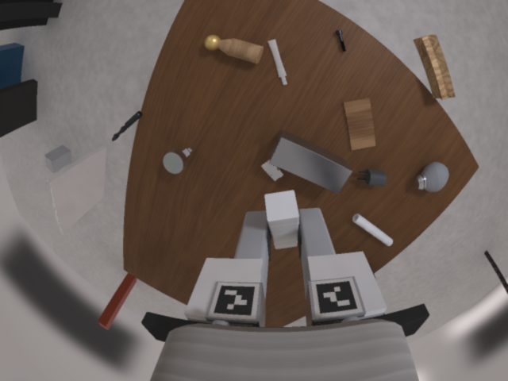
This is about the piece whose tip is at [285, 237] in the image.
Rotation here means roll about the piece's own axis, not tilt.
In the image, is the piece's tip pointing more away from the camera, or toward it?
away
